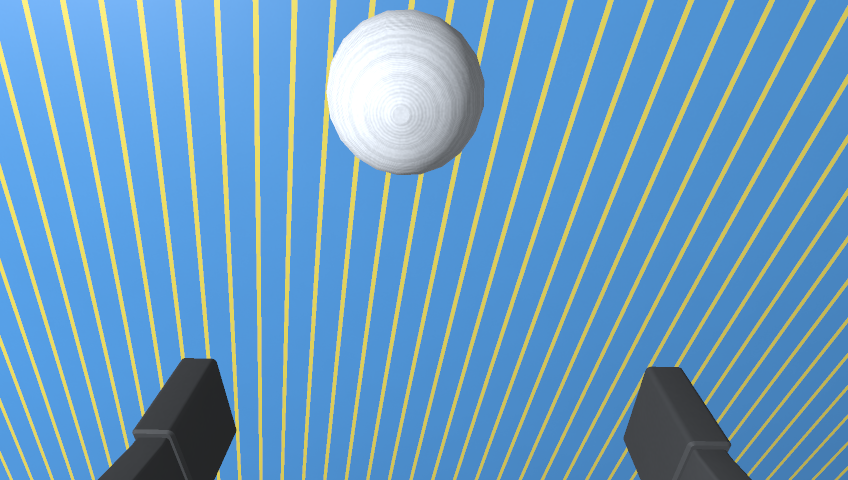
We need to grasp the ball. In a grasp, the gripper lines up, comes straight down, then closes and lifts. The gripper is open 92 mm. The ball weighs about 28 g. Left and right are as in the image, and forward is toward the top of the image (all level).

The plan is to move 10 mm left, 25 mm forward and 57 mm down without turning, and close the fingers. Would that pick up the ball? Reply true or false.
false

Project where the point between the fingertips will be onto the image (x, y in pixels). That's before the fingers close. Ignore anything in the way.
(400, 197)

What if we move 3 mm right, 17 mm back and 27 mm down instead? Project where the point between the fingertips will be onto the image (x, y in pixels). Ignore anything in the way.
(440, 367)

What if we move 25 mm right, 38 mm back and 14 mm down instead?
(512, 456)
